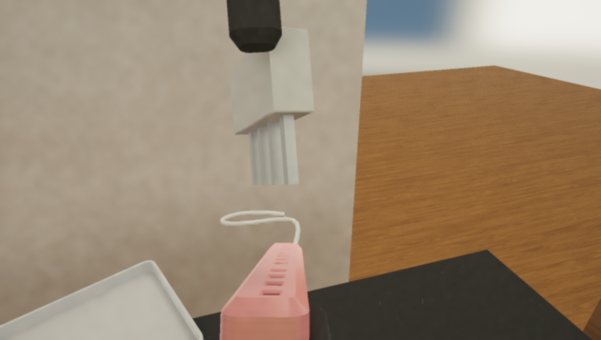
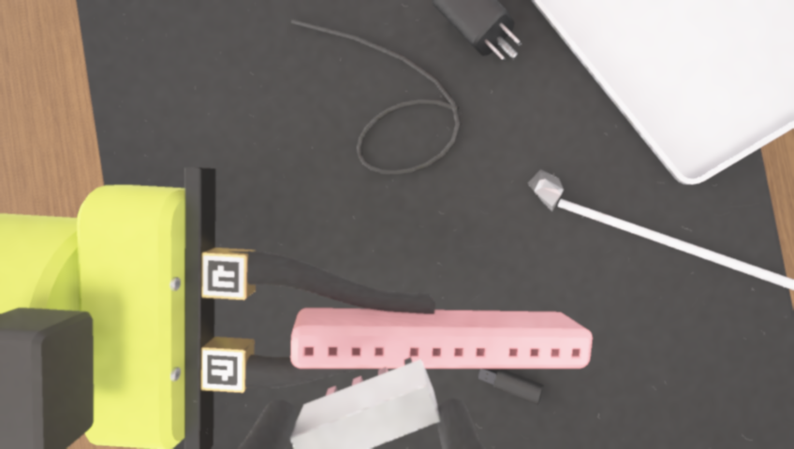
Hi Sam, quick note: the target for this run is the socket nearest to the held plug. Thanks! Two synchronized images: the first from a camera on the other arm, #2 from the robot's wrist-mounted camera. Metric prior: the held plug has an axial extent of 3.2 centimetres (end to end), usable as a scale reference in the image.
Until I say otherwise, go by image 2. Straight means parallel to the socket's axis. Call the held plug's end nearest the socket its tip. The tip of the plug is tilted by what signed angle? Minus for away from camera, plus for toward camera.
-6°
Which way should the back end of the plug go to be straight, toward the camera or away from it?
Away from the camera, by 6°.
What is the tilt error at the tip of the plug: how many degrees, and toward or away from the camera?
6° away from the camera
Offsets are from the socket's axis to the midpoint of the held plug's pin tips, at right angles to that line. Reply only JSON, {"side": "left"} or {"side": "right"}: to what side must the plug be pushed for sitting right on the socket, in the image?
{"side": "left"}
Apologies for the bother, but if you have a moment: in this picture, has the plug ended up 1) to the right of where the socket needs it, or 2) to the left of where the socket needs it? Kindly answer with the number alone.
1
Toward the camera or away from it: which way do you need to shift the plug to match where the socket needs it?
Away
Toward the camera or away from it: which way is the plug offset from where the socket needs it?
Toward
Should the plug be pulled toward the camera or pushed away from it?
pushed
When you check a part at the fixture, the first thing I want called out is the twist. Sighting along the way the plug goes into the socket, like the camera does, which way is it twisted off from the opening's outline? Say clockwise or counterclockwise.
counterclockwise
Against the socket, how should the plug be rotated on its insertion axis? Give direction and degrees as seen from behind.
Clockwise 24°
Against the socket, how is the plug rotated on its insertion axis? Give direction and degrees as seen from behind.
Anticlockwise 24°
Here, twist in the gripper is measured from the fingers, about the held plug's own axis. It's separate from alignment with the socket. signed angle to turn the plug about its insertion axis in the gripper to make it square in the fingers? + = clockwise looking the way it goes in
+21°
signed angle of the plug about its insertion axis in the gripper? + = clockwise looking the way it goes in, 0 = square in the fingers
-21°
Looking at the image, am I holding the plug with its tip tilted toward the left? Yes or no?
No
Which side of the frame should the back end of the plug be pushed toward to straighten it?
Right
